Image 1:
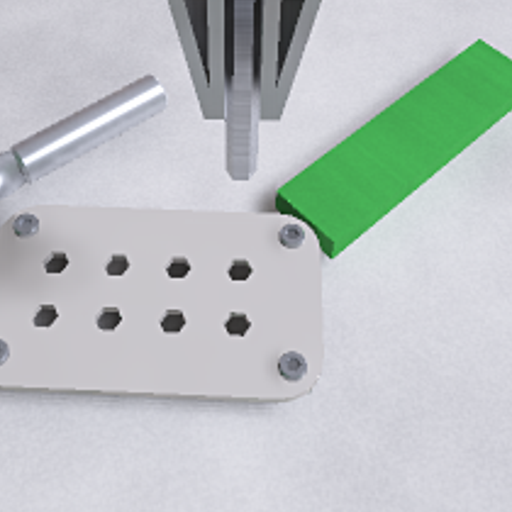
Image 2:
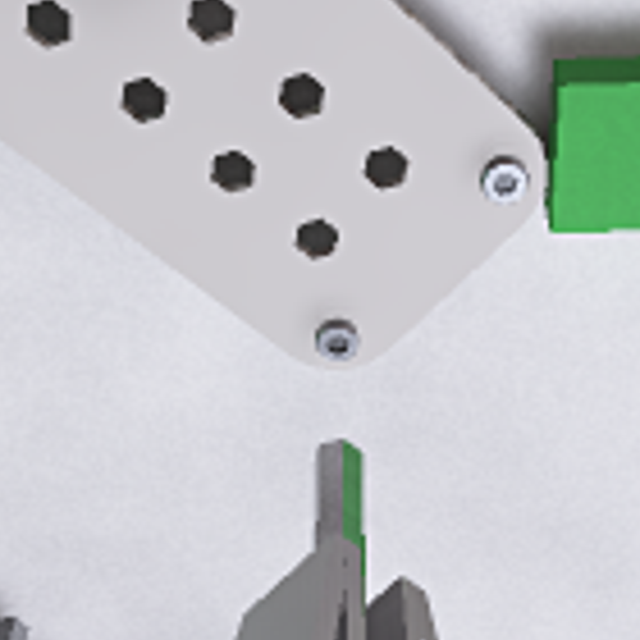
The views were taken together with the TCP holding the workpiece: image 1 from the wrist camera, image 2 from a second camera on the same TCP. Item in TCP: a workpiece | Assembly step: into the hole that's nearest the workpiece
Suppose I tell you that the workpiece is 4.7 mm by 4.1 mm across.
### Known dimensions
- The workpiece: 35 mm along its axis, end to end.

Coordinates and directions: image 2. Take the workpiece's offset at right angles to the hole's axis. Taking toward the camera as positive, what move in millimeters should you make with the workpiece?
-2.2 mm

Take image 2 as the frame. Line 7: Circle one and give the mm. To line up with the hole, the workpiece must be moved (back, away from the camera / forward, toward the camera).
Back, away from the camera, 2.2 mm

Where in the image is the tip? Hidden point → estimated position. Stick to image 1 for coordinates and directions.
(241, 170)

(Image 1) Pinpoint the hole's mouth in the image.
(237, 324)

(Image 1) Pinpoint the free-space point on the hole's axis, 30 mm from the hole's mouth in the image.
(238, 232)

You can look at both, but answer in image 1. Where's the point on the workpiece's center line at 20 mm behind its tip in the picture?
(242, 76)

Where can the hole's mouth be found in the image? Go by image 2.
(316, 239)

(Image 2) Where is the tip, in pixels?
(337, 457)

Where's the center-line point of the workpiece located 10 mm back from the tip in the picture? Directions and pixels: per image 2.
(337, 529)

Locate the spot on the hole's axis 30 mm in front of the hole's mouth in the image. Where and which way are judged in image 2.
(314, 401)

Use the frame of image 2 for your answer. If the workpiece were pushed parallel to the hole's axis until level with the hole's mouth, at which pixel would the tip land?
(337, 220)

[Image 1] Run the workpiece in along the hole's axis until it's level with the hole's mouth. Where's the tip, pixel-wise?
(238, 308)
